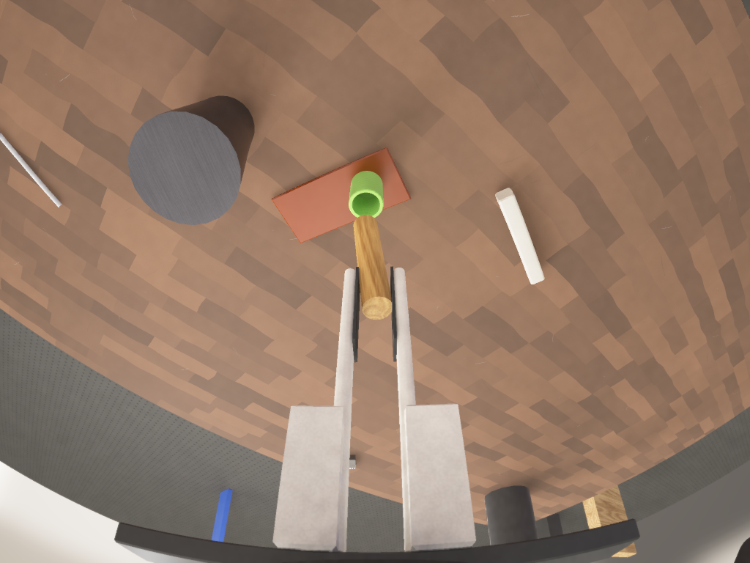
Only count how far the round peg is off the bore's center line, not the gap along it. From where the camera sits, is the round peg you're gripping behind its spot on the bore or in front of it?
Behind

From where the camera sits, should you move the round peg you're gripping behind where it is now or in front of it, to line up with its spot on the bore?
In front

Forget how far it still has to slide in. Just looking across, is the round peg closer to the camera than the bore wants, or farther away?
farther away

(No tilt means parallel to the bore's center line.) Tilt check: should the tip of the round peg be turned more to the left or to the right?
right

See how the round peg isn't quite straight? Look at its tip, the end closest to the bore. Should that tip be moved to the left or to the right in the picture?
Right

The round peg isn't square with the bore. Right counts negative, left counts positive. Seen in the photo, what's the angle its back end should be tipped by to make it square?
5°
